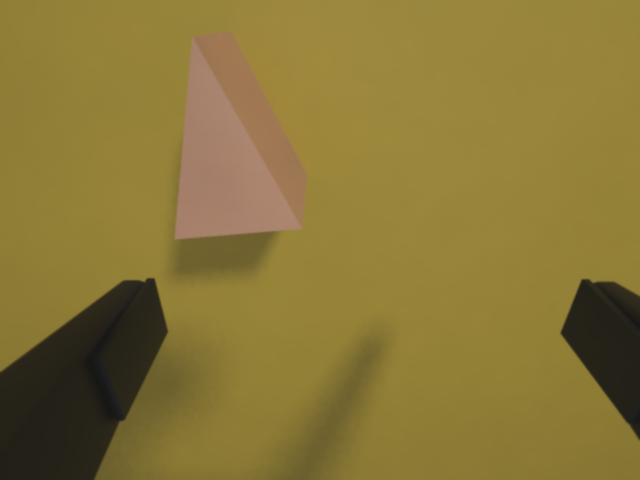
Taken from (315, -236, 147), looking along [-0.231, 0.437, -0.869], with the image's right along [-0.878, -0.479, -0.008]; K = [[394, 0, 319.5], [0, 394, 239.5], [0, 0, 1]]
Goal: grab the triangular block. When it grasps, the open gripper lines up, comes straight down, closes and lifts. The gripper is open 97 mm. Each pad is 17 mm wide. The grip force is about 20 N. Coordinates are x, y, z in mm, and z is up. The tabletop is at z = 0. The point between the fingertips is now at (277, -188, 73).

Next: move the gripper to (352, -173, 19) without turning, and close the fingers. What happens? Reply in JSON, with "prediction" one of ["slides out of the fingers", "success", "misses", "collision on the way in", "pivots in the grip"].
{"prediction": "collision on the way in"}

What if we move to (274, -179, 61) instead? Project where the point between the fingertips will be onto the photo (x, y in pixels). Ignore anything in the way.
(354, 308)

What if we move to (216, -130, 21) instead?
(399, 372)

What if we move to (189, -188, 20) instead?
(537, 305)

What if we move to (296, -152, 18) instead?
(261, 261)
